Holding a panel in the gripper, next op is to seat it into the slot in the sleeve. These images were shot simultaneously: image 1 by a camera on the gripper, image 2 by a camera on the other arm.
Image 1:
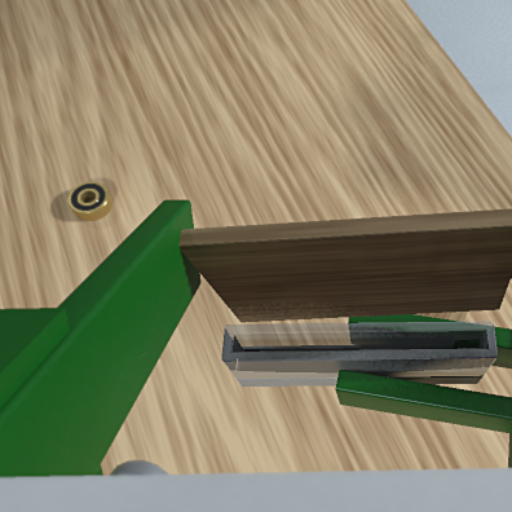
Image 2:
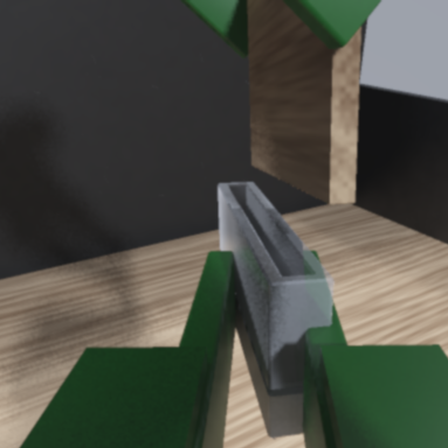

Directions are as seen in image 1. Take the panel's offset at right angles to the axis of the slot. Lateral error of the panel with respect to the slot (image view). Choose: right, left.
Right

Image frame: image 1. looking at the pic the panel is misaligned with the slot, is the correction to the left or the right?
to the left

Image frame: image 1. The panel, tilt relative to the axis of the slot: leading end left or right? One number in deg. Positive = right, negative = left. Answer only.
5

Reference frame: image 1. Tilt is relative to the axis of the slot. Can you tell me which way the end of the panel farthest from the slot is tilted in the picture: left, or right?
Left

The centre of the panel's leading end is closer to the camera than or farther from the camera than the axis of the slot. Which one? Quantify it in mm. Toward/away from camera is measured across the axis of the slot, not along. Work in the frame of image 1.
farther, 5.8 mm
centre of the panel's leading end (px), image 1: (367, 309)
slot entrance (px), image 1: (359, 340)
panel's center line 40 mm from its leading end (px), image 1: (352, 239)
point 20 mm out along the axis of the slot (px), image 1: (359, 315)
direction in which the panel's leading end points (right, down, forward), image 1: [0.10, 0.47, 0.88]
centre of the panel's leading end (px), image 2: (288, 179)
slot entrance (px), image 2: (259, 216)
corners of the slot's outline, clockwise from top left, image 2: (228, 184), (245, 184), (313, 273), (282, 275)
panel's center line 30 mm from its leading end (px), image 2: (287, 21)
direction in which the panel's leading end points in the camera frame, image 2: [0.02, 0.95, 0.31]
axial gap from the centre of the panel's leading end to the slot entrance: 8.5 mm
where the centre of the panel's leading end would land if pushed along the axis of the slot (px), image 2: (287, 218)
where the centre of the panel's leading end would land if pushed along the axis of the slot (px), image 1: (367, 320)

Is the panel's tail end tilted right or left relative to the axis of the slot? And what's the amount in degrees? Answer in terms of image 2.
left, 1°
